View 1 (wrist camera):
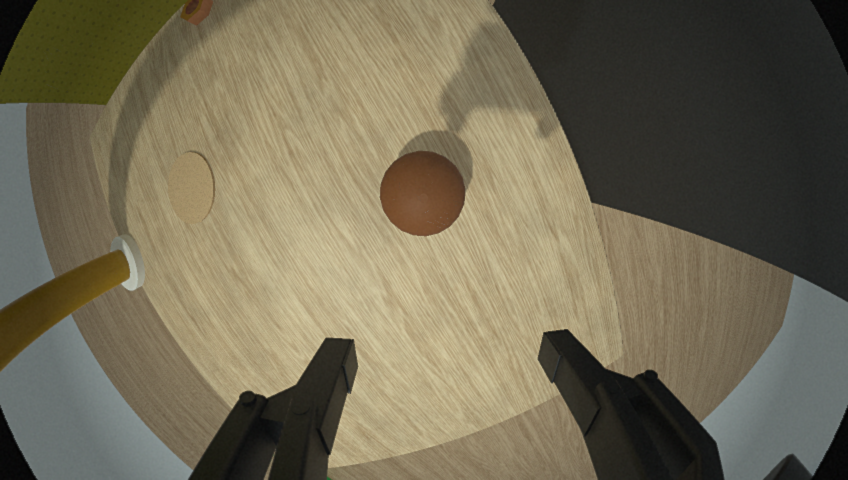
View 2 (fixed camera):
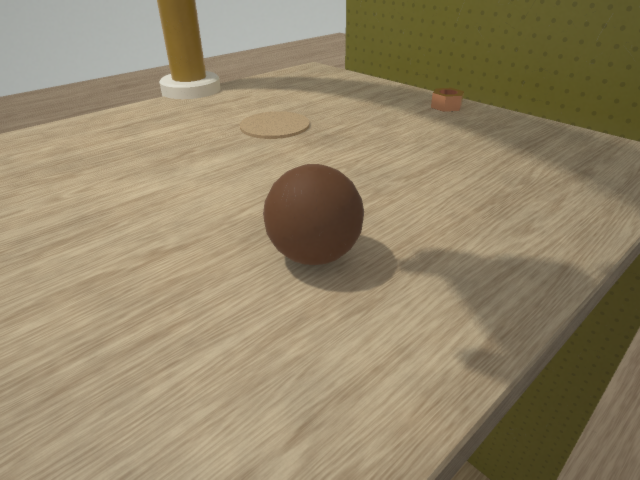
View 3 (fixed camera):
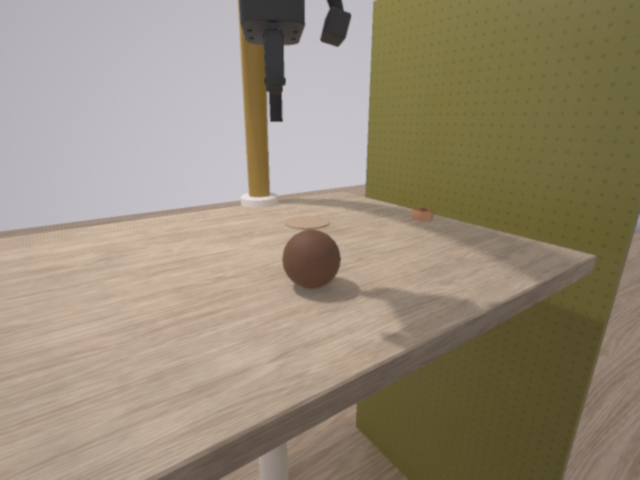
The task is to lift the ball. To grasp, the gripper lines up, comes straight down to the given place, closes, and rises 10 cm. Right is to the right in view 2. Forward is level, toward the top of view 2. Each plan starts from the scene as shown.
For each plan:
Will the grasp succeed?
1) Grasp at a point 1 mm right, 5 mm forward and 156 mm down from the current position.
No
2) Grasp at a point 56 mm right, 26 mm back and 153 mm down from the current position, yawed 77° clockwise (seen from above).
No
